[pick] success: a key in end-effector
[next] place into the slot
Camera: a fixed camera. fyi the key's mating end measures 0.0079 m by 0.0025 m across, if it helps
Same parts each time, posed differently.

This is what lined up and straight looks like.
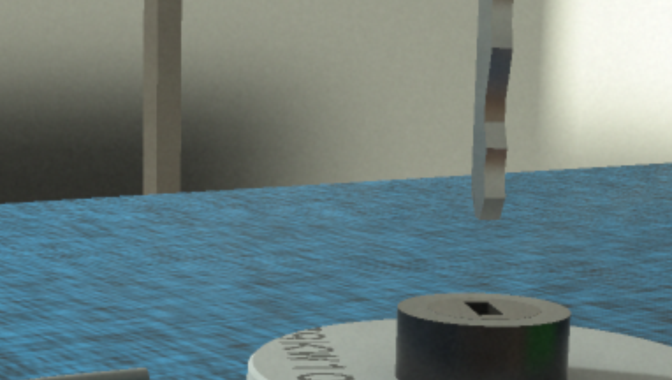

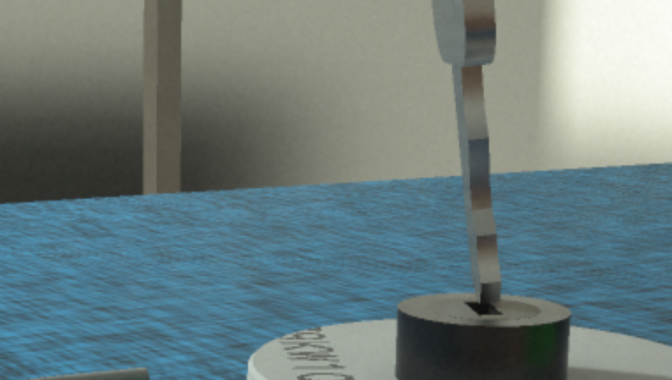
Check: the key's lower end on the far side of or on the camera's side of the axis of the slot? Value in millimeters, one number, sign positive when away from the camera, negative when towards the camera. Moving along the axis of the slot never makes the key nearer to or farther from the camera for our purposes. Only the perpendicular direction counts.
+3.4
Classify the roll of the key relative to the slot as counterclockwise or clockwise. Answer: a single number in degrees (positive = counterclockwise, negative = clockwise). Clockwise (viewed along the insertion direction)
-4
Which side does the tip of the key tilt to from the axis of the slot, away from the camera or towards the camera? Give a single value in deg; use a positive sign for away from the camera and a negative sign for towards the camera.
+1
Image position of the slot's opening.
(483, 308)
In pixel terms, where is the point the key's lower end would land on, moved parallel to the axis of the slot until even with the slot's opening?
(488, 303)
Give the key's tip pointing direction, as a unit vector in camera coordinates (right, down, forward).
[0.11, 0.97, 0.20]

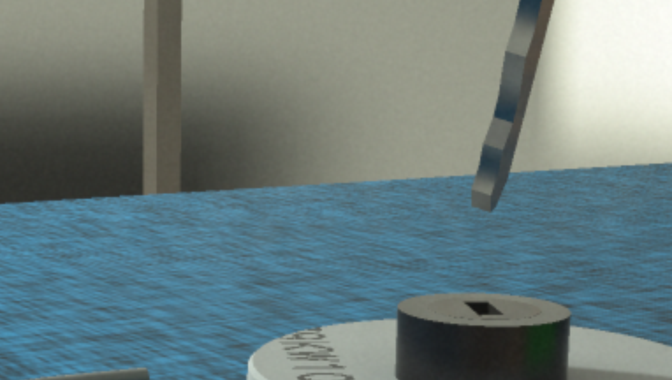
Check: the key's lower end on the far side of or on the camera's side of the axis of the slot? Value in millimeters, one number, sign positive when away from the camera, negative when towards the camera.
+2.1
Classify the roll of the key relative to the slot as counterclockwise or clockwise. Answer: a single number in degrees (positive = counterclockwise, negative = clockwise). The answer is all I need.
-28
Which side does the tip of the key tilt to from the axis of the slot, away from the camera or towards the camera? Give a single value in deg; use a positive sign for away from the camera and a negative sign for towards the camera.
+14
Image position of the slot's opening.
(483, 308)
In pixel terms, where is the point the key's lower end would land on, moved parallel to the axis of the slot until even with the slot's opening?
(479, 305)
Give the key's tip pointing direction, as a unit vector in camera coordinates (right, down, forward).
[-0.18, 0.88, 0.44]

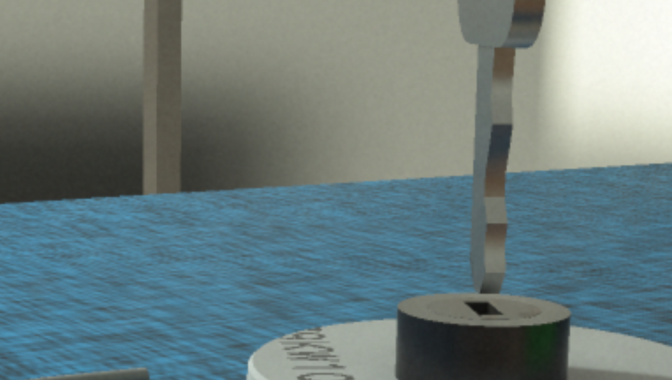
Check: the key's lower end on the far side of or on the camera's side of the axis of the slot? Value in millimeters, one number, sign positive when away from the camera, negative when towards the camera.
-1.6
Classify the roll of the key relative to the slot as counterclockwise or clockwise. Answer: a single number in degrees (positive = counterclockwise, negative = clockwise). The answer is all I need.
+2
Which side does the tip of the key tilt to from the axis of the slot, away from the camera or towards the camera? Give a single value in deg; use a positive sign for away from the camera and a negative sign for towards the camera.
0
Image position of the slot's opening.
(483, 308)
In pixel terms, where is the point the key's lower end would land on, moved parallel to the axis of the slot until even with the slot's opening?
(486, 311)
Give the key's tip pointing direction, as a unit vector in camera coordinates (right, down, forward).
[-0.02, 0.98, 0.19]

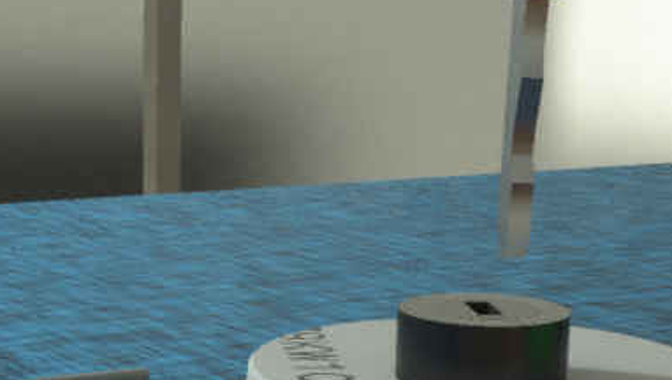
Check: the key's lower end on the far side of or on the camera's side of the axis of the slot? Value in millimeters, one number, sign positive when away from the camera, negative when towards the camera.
-10.8
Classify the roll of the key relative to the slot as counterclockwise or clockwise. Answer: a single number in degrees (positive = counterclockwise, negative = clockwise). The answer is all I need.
-3
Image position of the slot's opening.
(483, 308)
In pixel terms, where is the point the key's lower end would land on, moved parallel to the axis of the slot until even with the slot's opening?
(508, 327)
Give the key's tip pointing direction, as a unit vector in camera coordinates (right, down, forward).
[-0.05, 0.98, 0.20]

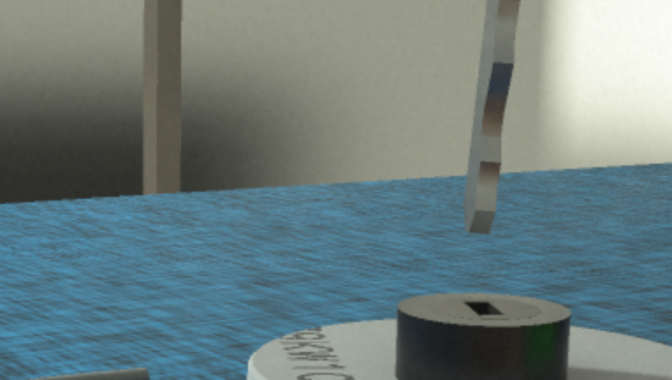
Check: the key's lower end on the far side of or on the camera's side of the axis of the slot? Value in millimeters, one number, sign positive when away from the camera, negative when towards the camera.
+1.1
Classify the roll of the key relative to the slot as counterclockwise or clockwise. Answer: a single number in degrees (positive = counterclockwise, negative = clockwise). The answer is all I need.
-2
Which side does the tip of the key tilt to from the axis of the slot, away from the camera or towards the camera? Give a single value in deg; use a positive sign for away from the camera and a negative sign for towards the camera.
-3
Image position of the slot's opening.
(483, 308)
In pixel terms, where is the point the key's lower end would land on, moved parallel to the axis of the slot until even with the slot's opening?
(474, 306)
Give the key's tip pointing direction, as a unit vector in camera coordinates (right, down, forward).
[-0.10, 0.98, 0.16]
